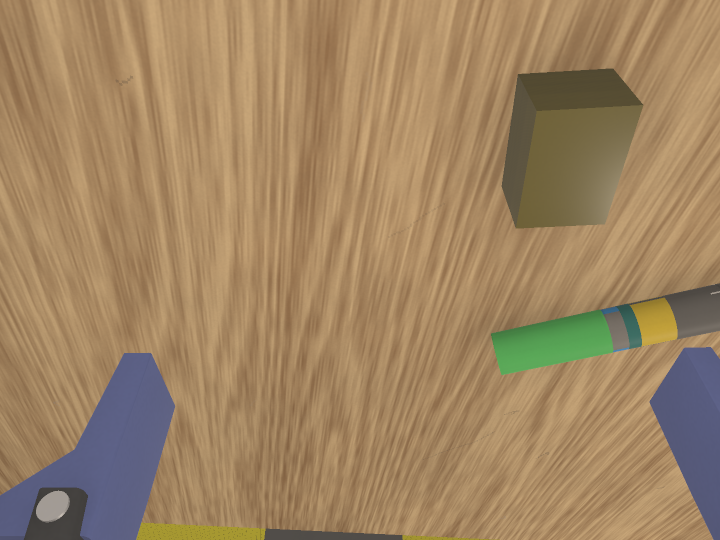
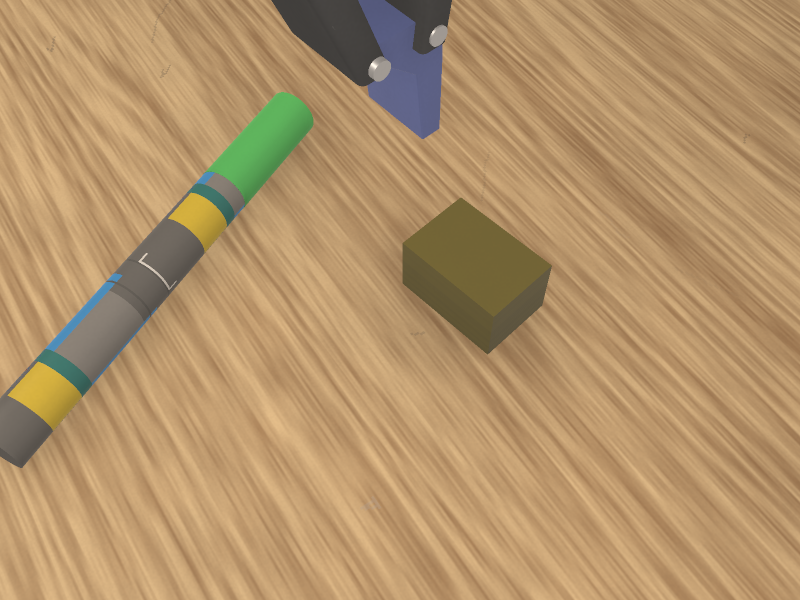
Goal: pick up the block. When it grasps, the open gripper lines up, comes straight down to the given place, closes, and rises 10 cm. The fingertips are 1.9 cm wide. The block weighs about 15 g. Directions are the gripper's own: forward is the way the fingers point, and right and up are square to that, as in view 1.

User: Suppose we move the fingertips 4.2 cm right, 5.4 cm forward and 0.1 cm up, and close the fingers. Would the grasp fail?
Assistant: No.
